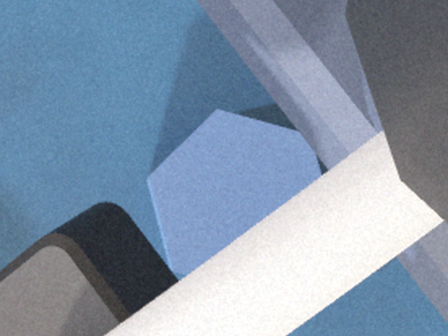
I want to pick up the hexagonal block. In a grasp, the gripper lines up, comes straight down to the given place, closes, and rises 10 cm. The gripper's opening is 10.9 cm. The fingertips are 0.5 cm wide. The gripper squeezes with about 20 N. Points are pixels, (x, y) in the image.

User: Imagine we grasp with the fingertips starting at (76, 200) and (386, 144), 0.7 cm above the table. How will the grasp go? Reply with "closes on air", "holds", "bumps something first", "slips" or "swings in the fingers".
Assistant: holds
